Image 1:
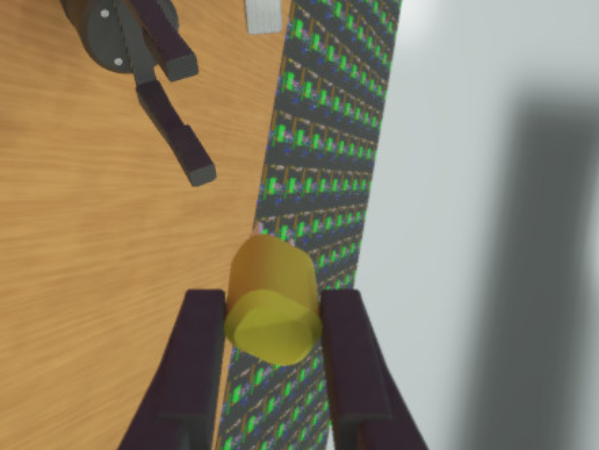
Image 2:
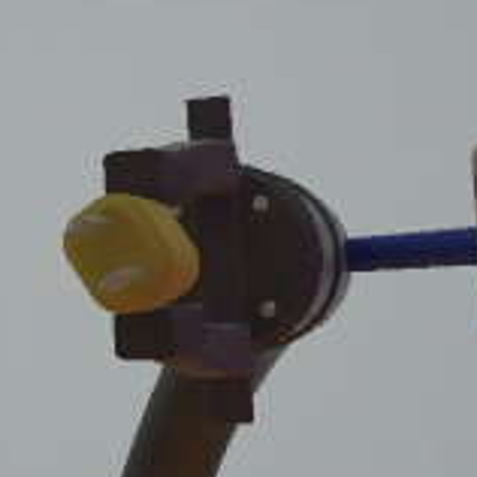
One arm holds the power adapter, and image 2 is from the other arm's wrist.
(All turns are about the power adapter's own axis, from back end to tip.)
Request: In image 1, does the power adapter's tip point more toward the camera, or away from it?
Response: Away
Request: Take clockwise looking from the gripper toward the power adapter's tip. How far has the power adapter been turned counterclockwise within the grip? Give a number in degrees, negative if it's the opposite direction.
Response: -31
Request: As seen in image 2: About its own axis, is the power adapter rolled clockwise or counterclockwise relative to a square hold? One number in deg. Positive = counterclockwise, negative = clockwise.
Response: 31
